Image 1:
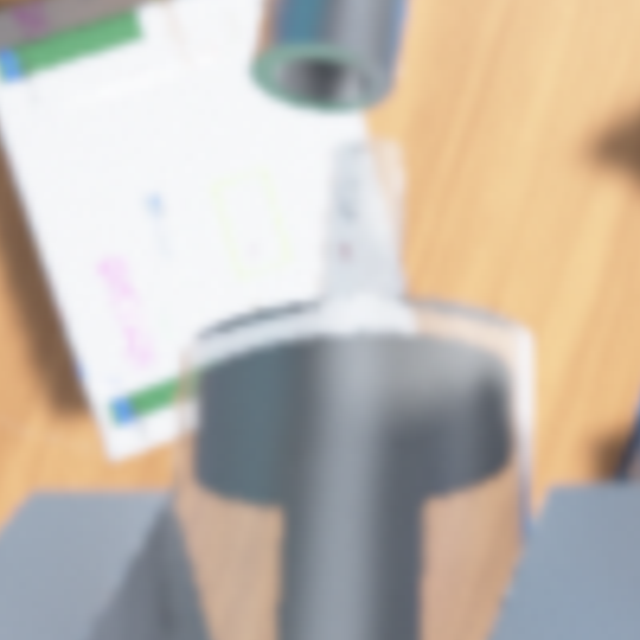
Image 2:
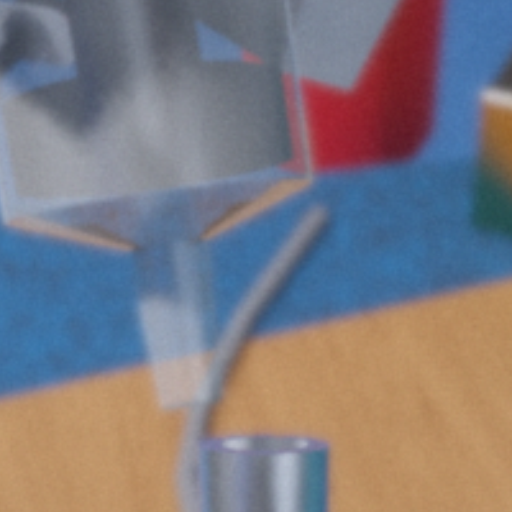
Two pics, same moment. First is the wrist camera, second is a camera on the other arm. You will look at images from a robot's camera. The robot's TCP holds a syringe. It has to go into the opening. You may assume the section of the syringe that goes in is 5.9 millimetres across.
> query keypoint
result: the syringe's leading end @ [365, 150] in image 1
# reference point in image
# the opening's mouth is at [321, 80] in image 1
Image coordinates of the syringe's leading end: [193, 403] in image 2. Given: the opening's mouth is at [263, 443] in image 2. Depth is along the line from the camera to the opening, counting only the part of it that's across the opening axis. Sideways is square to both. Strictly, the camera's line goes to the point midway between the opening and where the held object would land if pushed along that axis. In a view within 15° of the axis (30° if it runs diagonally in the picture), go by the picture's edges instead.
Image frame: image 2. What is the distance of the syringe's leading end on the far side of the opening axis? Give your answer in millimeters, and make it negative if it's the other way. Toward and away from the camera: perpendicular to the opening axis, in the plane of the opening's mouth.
2.4
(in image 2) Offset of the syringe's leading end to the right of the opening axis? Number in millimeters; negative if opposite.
-5.2
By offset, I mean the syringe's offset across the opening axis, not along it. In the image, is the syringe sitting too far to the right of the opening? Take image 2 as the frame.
No
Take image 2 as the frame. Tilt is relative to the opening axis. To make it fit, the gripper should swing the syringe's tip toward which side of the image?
Left
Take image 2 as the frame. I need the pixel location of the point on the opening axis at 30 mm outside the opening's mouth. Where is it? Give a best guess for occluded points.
[264, 18]
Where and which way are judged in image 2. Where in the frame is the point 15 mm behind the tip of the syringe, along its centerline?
[160, 201]
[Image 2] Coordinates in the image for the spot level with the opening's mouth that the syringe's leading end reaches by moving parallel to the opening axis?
[193, 439]
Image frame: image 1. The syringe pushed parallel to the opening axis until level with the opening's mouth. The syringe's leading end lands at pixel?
[371, 117]
